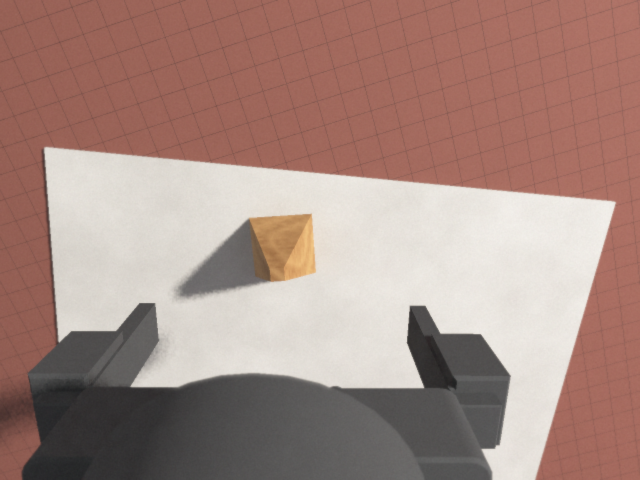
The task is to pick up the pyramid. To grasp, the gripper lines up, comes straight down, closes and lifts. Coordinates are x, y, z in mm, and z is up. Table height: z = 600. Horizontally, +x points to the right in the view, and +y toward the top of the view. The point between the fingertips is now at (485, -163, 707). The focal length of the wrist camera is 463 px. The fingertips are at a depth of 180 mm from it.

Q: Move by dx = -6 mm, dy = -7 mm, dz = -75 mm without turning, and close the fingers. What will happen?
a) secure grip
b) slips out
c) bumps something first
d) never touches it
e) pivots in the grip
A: a
